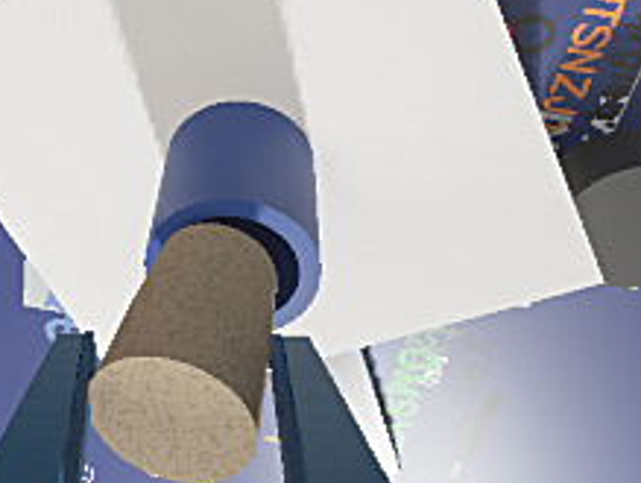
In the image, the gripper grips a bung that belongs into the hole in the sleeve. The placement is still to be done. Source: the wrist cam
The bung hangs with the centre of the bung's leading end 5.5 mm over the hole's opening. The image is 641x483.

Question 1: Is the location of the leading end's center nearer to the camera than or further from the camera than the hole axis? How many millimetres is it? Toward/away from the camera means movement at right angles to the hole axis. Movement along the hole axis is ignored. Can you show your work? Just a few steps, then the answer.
Leading end at (217, 271), hole at (231, 271)
Gap along the axis ≈ 5.5 mm
Pushed straight in, it lands at (218, 255)
Its miss has a component of 14.0 px nearer to the camera
Scale that way ≈ 3.52 px/mm
Offset = 14.0 / 3.52 = 4.0 mm
=> 4.0 mm nearer
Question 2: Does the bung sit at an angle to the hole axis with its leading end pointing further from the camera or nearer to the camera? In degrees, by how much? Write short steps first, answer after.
Leading end at (217, 271)
30 mm back along its center line: (184, 374)
If it were straight, that would be at (206, 377)
The difference has a component of 1.3 px further from the camera
At about 3.85 px/mm, that's 1.3 / 3.85 = 0.3 mm
Its tail end leans asin(0.3 / 30) = 1° that way, so its leading end points nearer to the camera
=> 1 degree nearer
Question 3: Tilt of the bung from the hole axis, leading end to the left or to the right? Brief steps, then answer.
Leading end at (217, 271)
30 mm back along its center line: (184, 374)
If it were straight, that would be at (206, 377)
The difference has a component of 22.4 px to the left
At about 5.44 px/mm, that's 22.4 / 5.44 = 4.1 mm
Its tail end leans asin(4.1 / 30) = 8° that way, so its leading end points to the right
=> Right
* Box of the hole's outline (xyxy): [164, 216, 300, 321]
